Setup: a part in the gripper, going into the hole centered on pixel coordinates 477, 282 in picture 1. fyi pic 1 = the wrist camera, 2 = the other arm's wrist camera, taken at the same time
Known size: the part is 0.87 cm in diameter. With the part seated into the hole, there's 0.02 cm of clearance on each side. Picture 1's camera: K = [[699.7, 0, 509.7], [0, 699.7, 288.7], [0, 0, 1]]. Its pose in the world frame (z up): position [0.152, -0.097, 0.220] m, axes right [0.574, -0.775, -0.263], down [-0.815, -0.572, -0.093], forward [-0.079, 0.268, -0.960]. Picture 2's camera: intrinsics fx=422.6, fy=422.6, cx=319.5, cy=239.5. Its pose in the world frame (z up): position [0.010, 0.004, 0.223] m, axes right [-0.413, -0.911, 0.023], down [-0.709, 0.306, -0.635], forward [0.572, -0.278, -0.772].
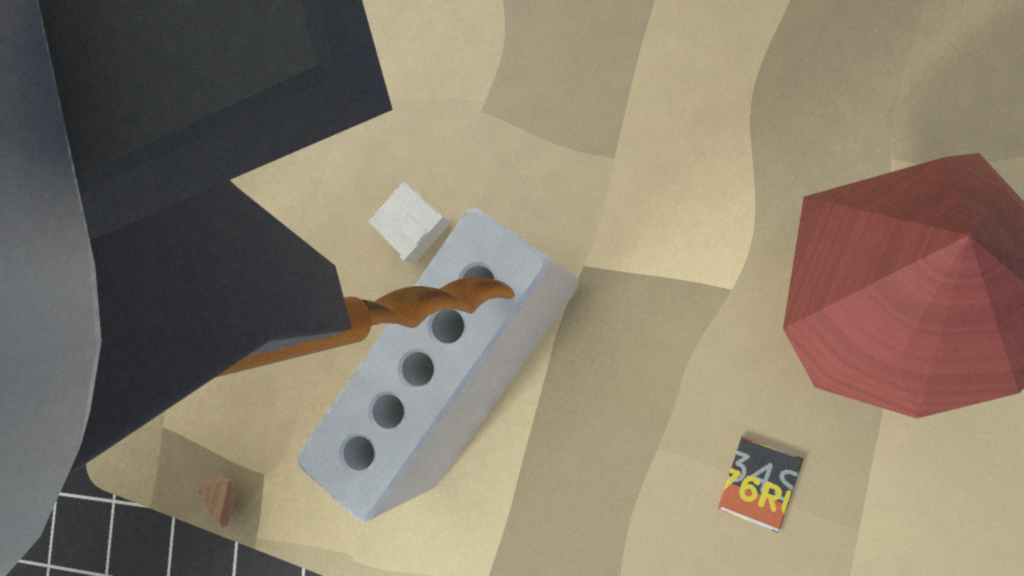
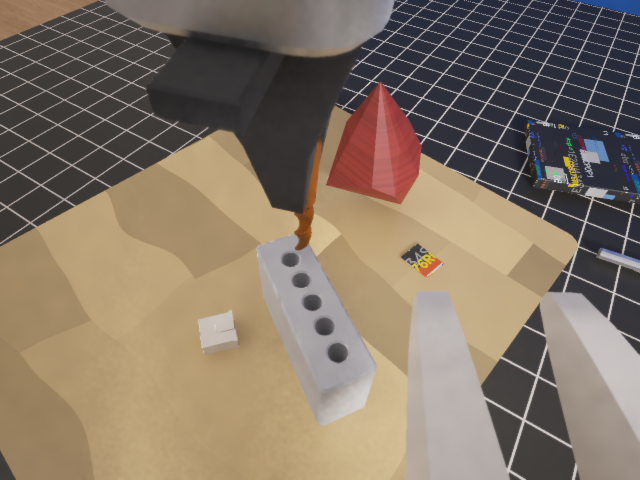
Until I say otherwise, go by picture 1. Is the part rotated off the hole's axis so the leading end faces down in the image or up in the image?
Up

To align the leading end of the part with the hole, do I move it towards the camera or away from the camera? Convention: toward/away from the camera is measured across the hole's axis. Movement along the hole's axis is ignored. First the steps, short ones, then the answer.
Picture 1: leading end at (500, 289), hole at (477, 282)
Picture 2: leading end at (302, 245), hole at (290, 258)
Let g be the gap along the axis, d the offset away from picture 1's camera, and s the offset downward in picture 1
s ≈ -0.3 mm
In picture 1 it looks -6.1 mm out along the axis: 0.32 g + 0.95 d = -6.1
In picture 2 it looks 6.6 mm out along the axis: 0.6 g - 0.48 d - 0.64 s = 6.6
Solving: g = 4.4 mm, d = -7.9 mm
=> Away

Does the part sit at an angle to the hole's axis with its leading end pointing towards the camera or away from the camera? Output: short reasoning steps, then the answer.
Leading end at (500, 289)
50 mm back along its center line: (367, 316)
If it were straight, that would be at (425, 263)
The difference has a component of 44.6 px away from the camera
At about 4.92 px/mm, that's 44.6 / 4.92 = 9.1 mm
Its tail end leans asin(9.1 / 50) = 10° that way, so its leading end points towards the camera
=> Towards
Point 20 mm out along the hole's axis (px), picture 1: (450, 273)
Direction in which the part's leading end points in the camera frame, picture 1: [0.50, -0.10, 0.86]
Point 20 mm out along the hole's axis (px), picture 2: (289, 233)
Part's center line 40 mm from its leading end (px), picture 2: (303, 213)
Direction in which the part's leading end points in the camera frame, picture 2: [-0.06, 0.36, 0.93]
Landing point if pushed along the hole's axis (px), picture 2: (302, 250)
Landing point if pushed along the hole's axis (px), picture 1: (505, 290)

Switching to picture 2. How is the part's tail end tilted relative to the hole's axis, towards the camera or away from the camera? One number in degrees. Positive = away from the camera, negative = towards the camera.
-18
